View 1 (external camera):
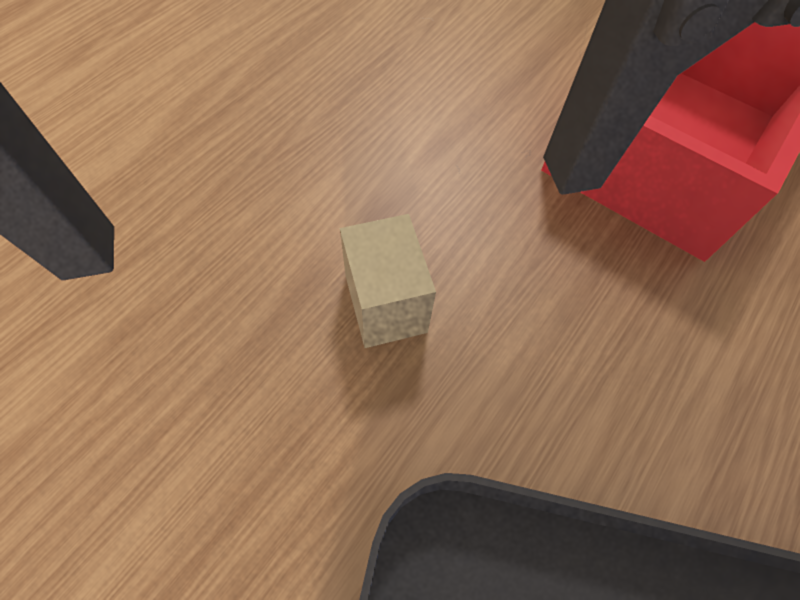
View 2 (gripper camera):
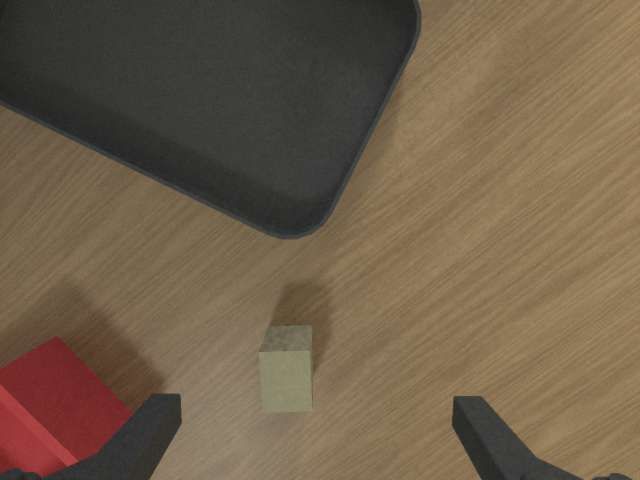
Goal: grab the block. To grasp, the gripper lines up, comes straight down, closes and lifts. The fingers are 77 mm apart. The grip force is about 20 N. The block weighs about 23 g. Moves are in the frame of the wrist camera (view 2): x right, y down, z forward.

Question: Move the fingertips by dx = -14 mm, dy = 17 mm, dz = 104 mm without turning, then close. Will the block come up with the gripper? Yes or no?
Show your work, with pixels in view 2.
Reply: Open fingertips: (223, 356) and (361, 357)
Their height above the table: 5 mm
Way in: clear.
The fingers overlap it by 27 mm from their tips.
Width at the pads: 24 mm
Once gripped, the pads press on it head-on.
Weight: about 23 g
Center of mass: (288, 366), 0 mm horizontally from the middle of where it's gripped
The pads can hold that.
Answer: Yes
